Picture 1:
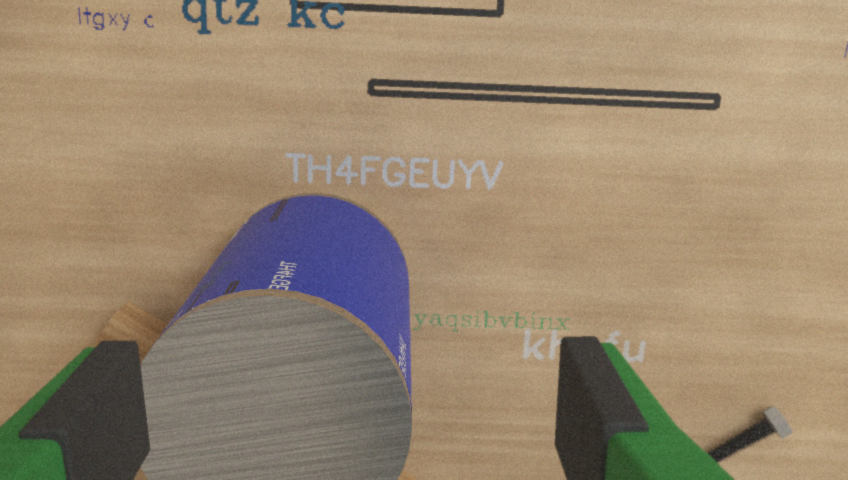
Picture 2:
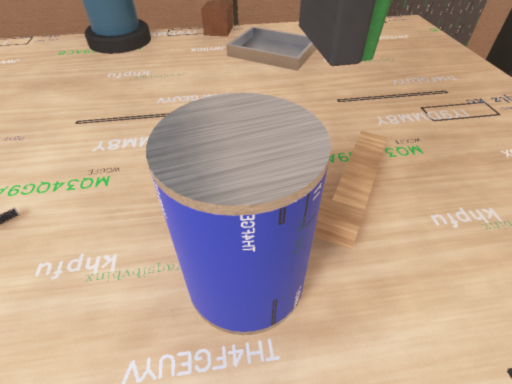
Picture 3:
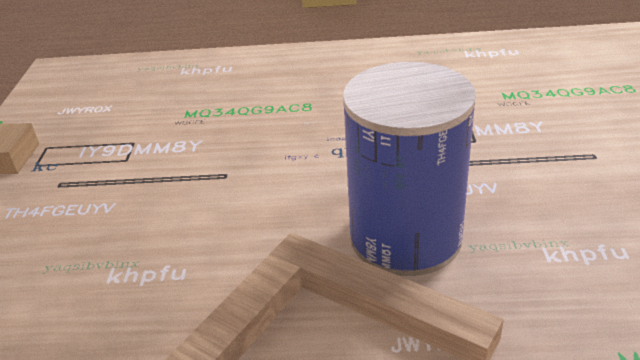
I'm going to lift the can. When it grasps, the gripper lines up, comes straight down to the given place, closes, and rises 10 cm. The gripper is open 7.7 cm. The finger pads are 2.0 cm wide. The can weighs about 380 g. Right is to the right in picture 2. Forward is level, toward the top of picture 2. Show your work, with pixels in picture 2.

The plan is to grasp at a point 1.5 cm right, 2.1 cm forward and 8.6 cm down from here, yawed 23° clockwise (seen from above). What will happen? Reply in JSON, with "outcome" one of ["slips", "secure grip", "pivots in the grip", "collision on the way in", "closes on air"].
Open fingertips: (152, 217) and (320, 245)
Their height above the table: 7.4 cm
Way in: clear.
The fingers overlap it by 3.6 cm from their tips.
Width at the pads: 7.1 cm
Once gripped, the pads press on it about 15° from head-on.
Weight: about 380 g
Center of mass: (243, 223), 2.0 cm horizontally from the middle of where it's gripped
The pads can hold that.
Answer: {"outcome": "secure grip"}
